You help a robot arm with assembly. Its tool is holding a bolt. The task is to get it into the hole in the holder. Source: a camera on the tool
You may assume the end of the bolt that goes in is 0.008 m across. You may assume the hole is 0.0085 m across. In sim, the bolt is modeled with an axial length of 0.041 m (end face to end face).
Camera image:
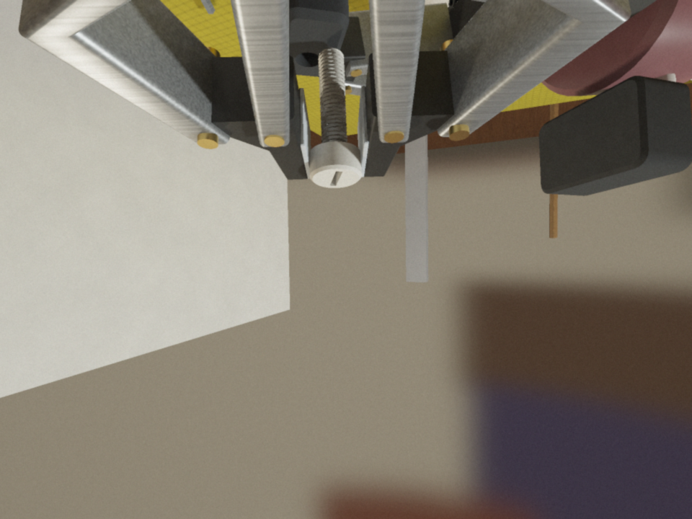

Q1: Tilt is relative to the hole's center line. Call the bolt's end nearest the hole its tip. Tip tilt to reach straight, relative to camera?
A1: 9° toward the camera.

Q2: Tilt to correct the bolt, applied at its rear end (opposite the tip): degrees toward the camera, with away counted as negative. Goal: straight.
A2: -9°

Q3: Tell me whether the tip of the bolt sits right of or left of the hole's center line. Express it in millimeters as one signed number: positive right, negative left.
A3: 7.3

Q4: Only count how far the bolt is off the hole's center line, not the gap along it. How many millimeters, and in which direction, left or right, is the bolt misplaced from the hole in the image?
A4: 7.3 mm, right
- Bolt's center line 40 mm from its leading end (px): (335, 177)
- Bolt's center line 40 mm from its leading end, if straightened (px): (334, 184)
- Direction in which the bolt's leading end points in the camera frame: [-0.04, -0.98, 0.19]
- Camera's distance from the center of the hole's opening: 13.7 cm
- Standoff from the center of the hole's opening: 3.1 mm
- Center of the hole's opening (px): (308, 60)

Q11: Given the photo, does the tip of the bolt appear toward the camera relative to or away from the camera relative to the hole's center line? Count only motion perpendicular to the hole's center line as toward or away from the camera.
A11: Toward
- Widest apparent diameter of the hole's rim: 26 px
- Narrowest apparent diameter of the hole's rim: 15 px
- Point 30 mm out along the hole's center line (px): (310, 150)
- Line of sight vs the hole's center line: 60°
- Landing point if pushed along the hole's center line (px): (330, 47)
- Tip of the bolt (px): (331, 56)
